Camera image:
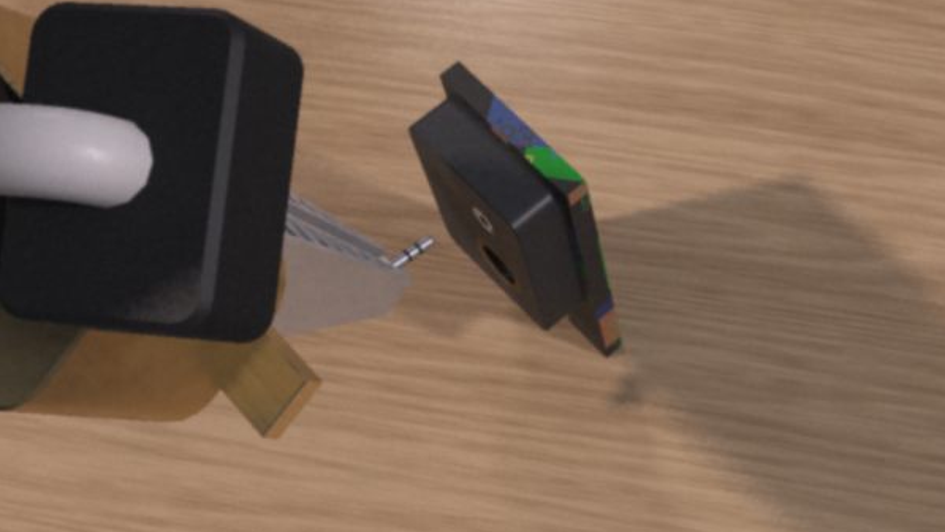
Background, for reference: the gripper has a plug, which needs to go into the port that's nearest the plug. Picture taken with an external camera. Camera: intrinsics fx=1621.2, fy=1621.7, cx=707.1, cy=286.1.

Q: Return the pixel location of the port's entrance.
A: (483, 220)
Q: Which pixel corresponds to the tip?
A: (432, 239)
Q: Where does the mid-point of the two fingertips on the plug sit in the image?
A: (383, 280)
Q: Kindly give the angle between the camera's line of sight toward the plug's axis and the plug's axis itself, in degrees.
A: 75°
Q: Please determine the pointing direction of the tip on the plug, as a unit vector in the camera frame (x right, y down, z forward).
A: [0.74, -0.55, 0.38]
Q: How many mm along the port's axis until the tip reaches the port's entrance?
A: 13.2 mm
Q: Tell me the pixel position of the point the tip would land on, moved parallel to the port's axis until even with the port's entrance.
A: (470, 209)
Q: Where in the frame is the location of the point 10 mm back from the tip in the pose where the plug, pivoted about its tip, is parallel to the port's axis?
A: (402, 262)
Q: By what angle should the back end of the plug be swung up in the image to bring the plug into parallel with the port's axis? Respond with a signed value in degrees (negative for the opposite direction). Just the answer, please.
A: -4
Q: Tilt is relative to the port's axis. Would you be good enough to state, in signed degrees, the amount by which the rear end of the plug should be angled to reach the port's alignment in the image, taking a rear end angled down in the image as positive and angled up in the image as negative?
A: +4°
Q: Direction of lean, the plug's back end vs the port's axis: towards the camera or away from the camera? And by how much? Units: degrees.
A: Unclear from this view: somewhere between 21° towards and 8° away. A closer look or another angle would help.
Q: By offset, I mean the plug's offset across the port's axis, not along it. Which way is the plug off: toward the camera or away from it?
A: Away from the camera, 4.8 mm.
